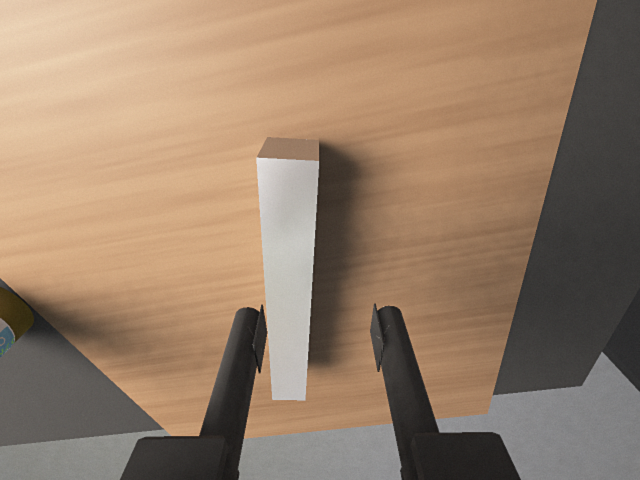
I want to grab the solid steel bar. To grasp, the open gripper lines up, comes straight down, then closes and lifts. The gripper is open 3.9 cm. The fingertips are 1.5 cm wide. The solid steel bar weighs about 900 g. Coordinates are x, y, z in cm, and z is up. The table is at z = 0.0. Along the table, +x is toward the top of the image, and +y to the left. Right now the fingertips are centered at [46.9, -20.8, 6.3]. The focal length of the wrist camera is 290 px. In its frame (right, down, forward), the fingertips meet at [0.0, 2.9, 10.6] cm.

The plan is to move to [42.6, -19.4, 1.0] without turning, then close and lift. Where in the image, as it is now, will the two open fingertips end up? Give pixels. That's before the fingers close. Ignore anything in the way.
[262, 299] and [327, 298]

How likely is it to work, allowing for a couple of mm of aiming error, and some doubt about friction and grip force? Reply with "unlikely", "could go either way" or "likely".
likely
